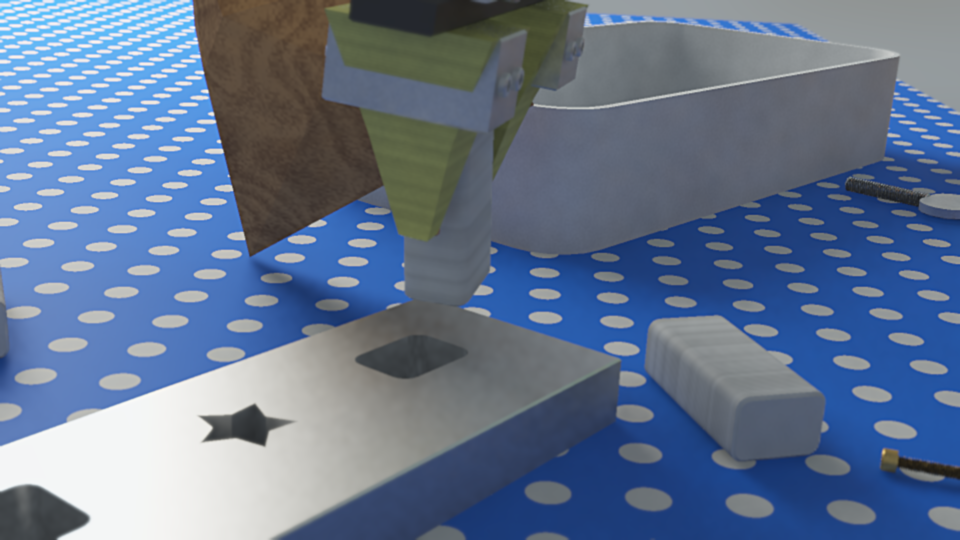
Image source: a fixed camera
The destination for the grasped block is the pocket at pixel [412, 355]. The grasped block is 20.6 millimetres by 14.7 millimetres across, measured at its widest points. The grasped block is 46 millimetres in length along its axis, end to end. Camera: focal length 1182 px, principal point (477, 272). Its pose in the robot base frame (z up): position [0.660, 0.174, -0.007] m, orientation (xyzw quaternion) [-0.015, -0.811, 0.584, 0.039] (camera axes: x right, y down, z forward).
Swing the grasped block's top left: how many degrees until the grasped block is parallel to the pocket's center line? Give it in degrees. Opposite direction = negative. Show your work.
Leading end at (448, 283)
10 mm back along its center line: (448, 243)
If it were straight, that would be at (449, 240)
The difference has a component of 1.5 px left
At about 4.56 px/mm, that's 1.5 / 4.56 = 0.3 mm
Its top leans asin(0.3 / 10) = 2° that way, so its leading end points right
=> -2
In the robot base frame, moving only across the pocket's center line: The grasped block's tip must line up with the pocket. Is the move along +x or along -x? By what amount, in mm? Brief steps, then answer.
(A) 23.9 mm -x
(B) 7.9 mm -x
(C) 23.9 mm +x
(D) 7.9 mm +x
Move right ≈ -7.3 mm, along [-1.00, 0.04, 0.00]
Move farther from the camera ≈ -16.1 mm, along [-0.04, -1.00, 0.00]
x: -7.3 × -1.0 + -16.1 × -0.04 = 7.9 mm
=> D
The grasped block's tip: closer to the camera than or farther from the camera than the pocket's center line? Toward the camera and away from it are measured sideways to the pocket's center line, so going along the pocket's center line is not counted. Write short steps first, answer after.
Leading end at (448, 283), pocket at (412, 355)
Gap along the axis ≈ 10.9 mm
Pushed straight in, it lands at (446, 329)
Its miss has a component of 27.4 px farther from the camera
Scale that way ≈ 1.7 px/mm
Offset = 27.4 / 1.7 = 16.1 mm
=> Farther
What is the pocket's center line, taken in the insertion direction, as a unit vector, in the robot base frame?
[0.00, 0.00, -1.00]
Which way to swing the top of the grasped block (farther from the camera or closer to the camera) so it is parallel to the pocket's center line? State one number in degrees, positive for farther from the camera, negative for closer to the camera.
8
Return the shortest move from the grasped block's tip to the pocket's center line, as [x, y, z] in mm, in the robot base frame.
[7.9, 15.8, 0.0]
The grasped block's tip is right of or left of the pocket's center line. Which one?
Right
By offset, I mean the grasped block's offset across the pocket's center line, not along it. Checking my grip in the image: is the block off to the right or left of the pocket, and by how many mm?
Right, 7.3 mm
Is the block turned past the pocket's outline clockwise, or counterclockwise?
counterclockwise
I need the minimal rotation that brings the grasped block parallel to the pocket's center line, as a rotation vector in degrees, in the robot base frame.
[8, -2, 0]
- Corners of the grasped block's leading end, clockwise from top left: (434, 261), (489, 270), (462, 307), (404, 298)
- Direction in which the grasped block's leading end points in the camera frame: [-0.02, 0.89, 0.45]
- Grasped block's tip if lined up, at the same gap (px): (413, 307)
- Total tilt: 8°
